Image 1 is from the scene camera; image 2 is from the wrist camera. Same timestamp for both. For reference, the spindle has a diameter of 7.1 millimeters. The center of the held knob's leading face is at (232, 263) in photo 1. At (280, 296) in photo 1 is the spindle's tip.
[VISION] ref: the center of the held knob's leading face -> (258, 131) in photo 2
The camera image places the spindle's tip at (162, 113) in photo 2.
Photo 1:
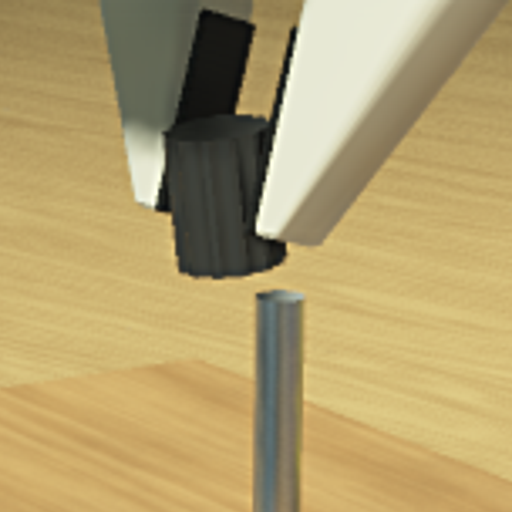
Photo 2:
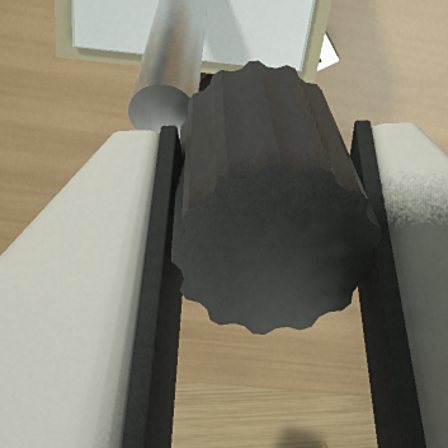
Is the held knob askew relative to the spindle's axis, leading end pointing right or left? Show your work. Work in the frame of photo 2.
Leading end at (258, 131)
10 mm back along its center line: (266, 184)
If it were straight, that would be at (261, 194)
The difference has a component of 4.4 px right
At about 11.09 px/mm, that's 4.4 / 11.09 = 0.4 mm
Its back end leans asin(0.4 / 10) = 2° that way, so its leading end points left
Answer: Left

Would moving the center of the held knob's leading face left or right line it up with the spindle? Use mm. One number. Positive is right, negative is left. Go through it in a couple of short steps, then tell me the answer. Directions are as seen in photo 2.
Leading end at (258, 131), spindle at (162, 113)
Gap along the axis ≈ 2.9 mm
Pushed straight on, it lands at (257, 116)
Its miss has a component of 94.9 px right
Scale that way ≈ 9.39 px/mm
Offset = 94.9 / 9.39 = 10.1 mm
Answer: -10.1

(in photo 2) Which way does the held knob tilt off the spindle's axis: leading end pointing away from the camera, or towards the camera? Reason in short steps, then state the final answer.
Leading end at (258, 131)
10 mm back along its center line: (266, 184)
If it were straight, that would be at (261, 194)
The difference has a component of 10.0 px towards the camera
At about 8.77 px/mm, that's 10.0 / 8.77 = 1.1 mm
Its back end leans asin(1.1 / 10) = 6° that way, so its leading end points away from the camera
Answer: Away

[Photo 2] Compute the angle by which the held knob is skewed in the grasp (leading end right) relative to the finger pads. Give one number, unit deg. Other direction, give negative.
-5
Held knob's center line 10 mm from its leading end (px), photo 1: (225, 195)
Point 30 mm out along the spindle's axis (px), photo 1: (283, 82)
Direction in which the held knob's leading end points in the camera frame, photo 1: [0.11, 0.91, 0.40]
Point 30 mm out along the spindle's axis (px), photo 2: (113, 364)
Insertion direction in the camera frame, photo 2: [-0.07, -0.51, 0.86]
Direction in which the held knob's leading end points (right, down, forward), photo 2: [-0.13, -0.41, 0.90]
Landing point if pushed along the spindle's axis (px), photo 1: (232, 283)

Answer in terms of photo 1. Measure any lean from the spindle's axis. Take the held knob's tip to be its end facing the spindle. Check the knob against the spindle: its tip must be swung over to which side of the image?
Left

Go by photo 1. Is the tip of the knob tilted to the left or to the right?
The tip is tilted to the right.

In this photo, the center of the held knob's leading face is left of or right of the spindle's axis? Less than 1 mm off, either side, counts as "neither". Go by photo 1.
Left

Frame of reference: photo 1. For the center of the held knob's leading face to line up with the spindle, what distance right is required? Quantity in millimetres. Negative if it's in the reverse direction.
6.8
